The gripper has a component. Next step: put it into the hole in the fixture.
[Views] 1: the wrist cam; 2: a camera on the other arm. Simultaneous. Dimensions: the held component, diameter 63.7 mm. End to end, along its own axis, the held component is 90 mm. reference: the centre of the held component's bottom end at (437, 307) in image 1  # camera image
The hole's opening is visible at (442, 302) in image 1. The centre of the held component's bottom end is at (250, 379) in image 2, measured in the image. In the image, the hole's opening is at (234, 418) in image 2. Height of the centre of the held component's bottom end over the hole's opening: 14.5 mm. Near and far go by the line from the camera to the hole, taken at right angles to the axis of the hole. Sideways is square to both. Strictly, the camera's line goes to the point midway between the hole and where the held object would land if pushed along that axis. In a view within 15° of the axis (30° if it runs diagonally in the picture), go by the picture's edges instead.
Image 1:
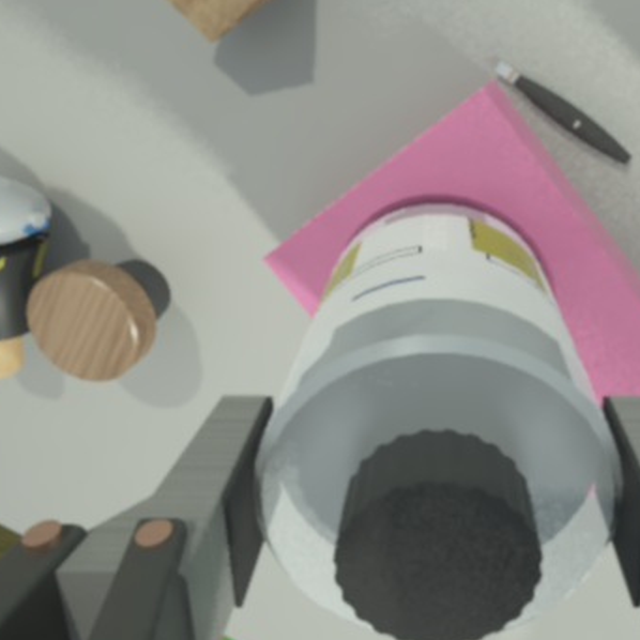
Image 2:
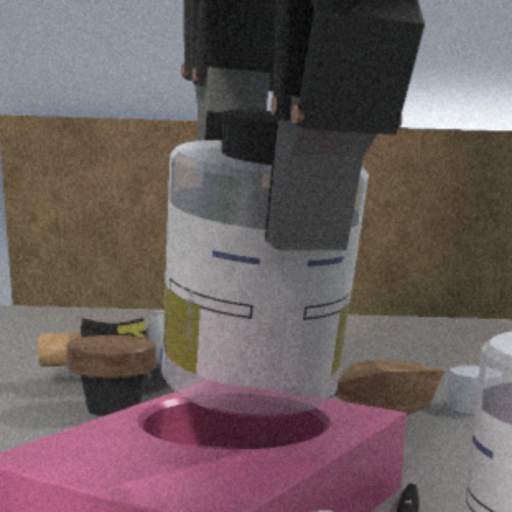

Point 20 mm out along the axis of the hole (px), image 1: (429, 332)
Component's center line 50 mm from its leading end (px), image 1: (437, 410)
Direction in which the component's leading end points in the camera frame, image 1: [0.00, -0.29, 0.96]
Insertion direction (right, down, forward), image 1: [0.18, -0.29, 0.94]
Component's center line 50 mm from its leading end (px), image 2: (262, 243)
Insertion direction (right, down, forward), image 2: [-0.03, 0.95, 0.32]
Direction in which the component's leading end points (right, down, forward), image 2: [-0.11, 0.88, 0.47]
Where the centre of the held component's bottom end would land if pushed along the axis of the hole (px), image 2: (249, 418)
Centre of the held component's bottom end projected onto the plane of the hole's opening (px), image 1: (446, 287)

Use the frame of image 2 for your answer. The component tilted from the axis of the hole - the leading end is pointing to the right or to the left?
Left

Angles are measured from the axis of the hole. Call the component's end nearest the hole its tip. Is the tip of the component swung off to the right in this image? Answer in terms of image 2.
No.

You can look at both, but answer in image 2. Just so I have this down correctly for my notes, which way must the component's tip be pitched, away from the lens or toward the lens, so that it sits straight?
Toward

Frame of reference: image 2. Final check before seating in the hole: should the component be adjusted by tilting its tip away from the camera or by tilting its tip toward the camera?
It should be adjusted by tilting its tip 10° toward the camera.
